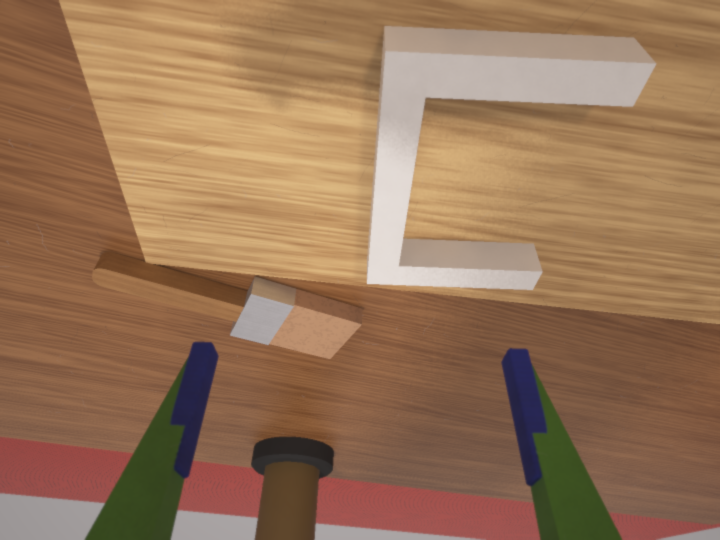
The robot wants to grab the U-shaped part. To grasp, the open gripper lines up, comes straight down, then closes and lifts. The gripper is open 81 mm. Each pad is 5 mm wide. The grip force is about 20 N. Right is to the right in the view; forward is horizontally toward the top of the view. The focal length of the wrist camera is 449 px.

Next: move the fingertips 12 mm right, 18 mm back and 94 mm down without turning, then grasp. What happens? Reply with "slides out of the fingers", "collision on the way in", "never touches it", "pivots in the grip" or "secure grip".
secure grip

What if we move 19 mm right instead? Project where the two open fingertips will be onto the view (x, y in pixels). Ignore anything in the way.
(284, 349) and (573, 355)

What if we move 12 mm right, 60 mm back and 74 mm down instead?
(304, 278) and (469, 281)

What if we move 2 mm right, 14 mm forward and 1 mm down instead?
(213, 317) and (524, 324)

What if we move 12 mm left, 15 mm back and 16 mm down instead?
(203, 329) and (448, 334)

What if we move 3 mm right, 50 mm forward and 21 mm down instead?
(195, 153) and (553, 160)

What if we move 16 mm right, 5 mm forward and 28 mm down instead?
(284, 263) and (543, 268)

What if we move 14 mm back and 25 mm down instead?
(242, 304) and (480, 308)

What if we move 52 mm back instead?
(250, 419) and (469, 424)
